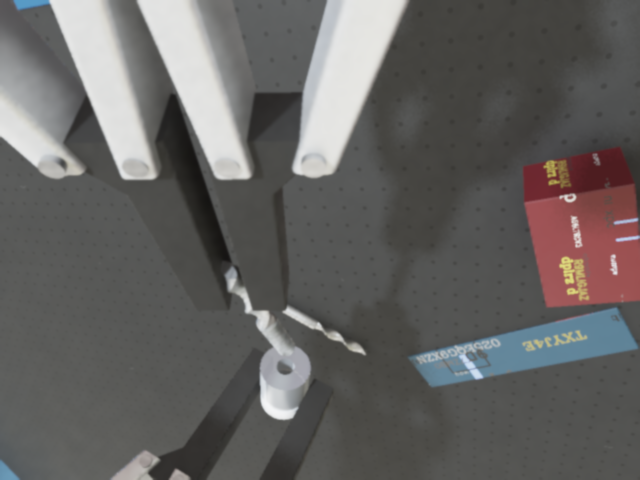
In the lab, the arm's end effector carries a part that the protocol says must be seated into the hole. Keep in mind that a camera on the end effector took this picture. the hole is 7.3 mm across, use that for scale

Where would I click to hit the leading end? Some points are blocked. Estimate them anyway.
(286, 347)

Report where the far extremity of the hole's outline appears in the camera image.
(285, 358)

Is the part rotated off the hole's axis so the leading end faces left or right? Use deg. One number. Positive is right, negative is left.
12

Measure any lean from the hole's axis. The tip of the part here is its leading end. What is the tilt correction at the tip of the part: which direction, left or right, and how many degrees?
Left, 12°

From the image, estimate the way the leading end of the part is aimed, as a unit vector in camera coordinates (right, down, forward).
[0.15, 0.46, 0.88]

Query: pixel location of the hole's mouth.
(285, 366)

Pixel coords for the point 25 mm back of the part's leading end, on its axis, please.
(272, 329)

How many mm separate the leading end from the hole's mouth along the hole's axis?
9 mm

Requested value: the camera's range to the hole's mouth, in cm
20.1 cm

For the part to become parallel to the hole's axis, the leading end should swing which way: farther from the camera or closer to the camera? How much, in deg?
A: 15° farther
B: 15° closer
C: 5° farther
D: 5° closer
B

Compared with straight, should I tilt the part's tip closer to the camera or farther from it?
Closer to the camera.

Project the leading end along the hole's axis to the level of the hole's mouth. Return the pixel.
(286, 358)

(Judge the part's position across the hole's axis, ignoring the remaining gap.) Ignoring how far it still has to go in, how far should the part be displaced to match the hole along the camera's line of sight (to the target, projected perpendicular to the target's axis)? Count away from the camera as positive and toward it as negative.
-4 mm

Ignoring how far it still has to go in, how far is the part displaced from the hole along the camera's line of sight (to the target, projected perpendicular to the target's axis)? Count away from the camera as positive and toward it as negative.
+4 mm
